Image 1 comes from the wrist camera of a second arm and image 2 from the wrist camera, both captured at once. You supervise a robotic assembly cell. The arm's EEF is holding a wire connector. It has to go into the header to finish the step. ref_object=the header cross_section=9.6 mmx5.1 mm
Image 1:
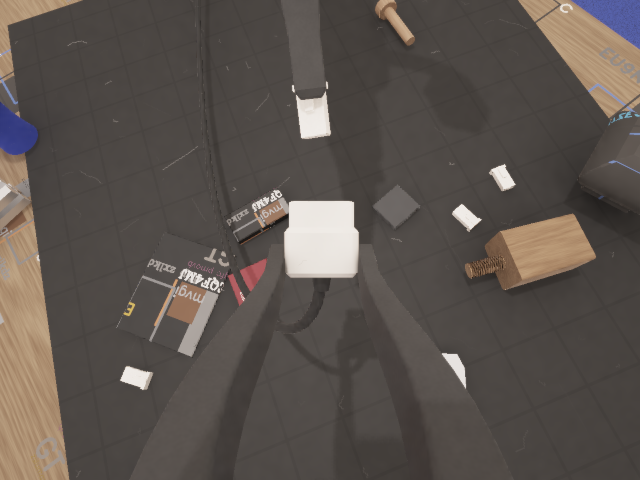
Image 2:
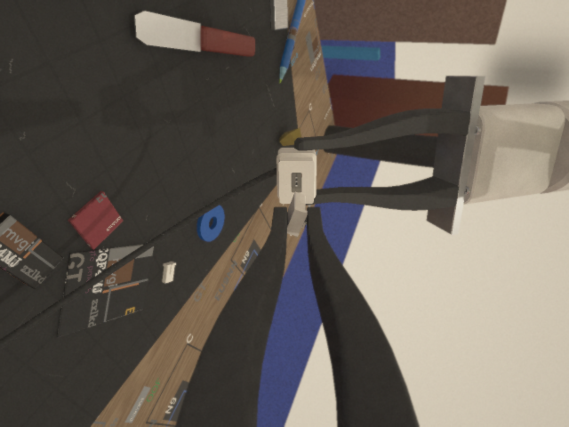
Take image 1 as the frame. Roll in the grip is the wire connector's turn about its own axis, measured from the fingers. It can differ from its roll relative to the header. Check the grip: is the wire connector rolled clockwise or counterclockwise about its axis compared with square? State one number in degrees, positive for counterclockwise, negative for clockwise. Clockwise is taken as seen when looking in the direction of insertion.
-20
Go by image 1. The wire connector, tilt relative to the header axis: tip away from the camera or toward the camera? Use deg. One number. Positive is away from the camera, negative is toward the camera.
0
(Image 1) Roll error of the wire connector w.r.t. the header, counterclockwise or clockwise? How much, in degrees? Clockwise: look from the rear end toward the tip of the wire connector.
clockwise, 20°
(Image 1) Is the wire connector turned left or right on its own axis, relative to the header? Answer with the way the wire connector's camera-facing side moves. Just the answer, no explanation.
left
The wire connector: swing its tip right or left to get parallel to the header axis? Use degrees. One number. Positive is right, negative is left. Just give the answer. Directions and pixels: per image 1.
-7
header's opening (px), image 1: (321, 201)
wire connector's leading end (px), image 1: (316, 136)
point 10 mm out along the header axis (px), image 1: (321, 171)
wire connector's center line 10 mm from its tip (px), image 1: (312, 105)
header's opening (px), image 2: (296, 182)
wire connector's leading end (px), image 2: (296, 202)
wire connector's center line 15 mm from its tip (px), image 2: (296, 220)
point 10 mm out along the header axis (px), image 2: (296, 189)
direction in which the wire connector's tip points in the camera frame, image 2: [0.03, -0.45, 0.89]
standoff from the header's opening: 2.14 cm
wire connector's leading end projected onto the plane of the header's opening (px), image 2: (296, 186)
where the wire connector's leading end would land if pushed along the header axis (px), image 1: (316, 201)
